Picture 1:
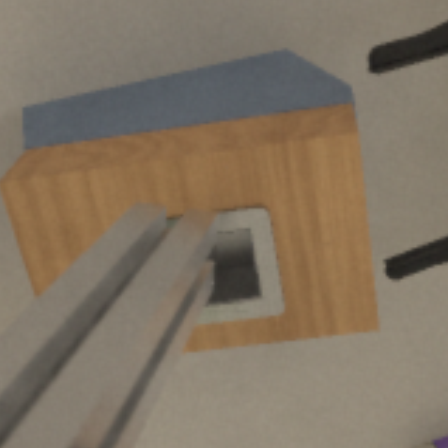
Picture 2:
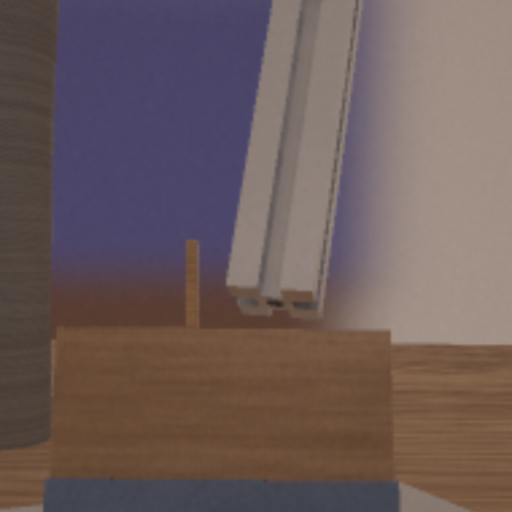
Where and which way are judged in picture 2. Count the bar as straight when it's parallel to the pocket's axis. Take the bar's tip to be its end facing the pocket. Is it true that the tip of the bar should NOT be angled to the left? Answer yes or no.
yes
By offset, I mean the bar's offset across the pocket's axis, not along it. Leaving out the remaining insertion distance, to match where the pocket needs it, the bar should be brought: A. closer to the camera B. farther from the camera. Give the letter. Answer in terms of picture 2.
A
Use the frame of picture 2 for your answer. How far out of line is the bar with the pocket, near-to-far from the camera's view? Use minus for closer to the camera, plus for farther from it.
+6.7 mm
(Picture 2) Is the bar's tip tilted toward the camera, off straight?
Yes.
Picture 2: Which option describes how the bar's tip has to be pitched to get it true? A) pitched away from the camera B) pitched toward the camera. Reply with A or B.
A
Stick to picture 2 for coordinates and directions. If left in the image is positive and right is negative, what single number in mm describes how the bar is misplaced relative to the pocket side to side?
-15.1 mm
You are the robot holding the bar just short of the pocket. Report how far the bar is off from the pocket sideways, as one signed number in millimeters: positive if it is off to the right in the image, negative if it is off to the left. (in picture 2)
+15.1 mm
